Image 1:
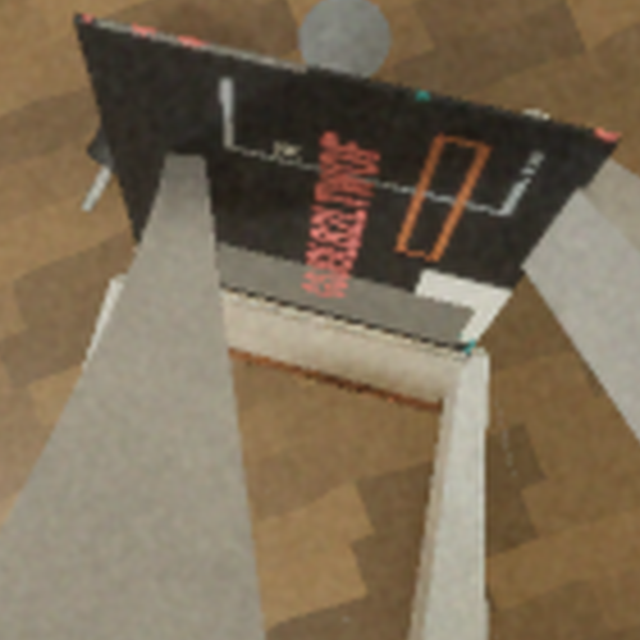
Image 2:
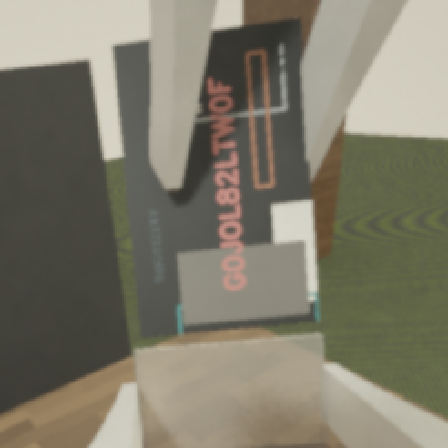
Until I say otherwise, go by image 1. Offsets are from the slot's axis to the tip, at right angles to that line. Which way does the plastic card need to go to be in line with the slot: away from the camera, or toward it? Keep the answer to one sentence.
It needs to go away from the camera.

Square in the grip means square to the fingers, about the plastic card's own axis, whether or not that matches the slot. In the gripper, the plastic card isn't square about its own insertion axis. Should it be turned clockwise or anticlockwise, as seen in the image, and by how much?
anticlockwise, 21.0°
